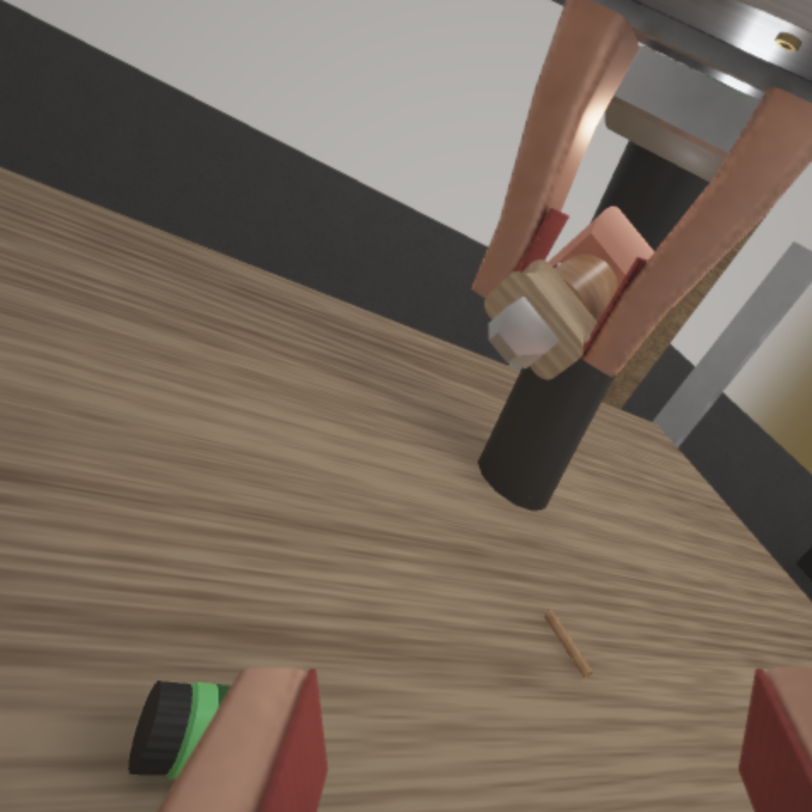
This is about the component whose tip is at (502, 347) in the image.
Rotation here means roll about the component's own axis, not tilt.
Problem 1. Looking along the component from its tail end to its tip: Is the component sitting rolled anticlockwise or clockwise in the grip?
anticlockwise
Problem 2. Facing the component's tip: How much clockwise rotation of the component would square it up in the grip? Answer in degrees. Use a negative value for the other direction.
-21.5
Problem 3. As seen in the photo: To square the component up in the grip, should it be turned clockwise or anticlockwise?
anticlockwise
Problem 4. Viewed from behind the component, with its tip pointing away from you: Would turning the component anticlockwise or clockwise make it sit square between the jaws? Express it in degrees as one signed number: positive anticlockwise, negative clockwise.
-21.5
